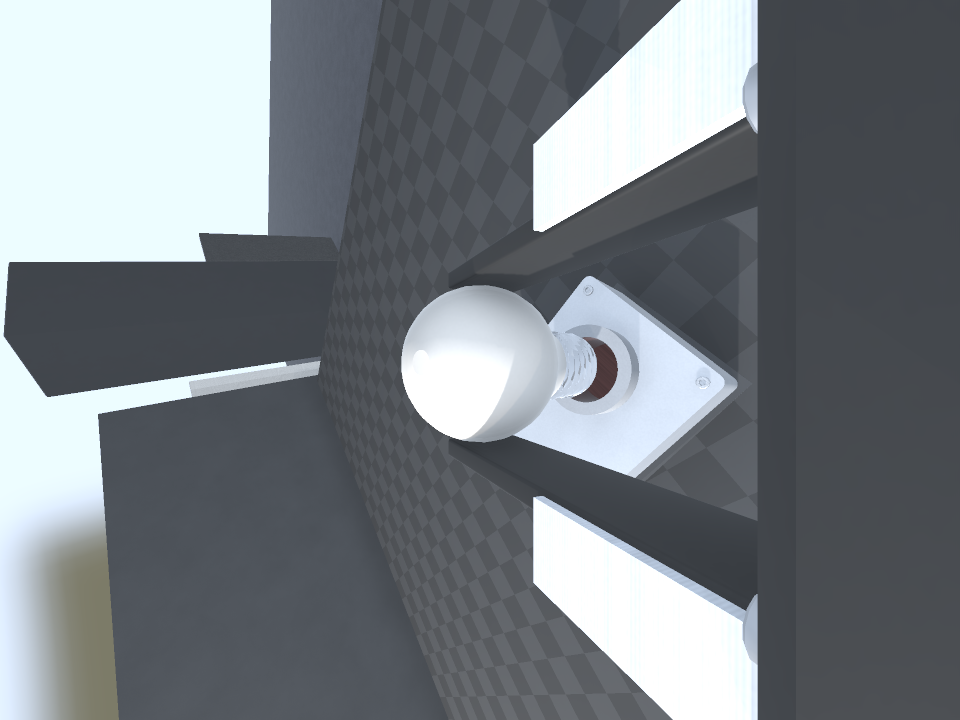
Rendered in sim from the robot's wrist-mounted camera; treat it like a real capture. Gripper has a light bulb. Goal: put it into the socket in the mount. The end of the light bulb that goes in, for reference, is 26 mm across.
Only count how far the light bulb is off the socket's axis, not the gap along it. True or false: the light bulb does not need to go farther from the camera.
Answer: True

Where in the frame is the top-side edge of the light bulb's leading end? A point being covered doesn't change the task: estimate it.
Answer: [570, 336]

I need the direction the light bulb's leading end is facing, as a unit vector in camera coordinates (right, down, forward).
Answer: [0.67, 0.01, 0.74]

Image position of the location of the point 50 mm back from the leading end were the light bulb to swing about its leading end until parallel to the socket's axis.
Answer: [490, 356]

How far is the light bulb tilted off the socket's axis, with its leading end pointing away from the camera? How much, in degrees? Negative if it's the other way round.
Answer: 0

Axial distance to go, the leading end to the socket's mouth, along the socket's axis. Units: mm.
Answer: 7 mm

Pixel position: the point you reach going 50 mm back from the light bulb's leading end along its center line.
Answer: [489, 363]

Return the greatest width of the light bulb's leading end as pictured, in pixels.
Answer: 58 px

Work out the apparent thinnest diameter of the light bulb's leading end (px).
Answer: 53 px

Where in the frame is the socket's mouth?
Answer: [584, 369]

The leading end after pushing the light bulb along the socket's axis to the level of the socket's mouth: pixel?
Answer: [575, 366]

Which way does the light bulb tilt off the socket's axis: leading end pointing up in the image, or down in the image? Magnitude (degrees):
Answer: up, 3 degrees

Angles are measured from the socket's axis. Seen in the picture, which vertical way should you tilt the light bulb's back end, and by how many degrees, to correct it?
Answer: Up, 3°

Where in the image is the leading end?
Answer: [568, 365]
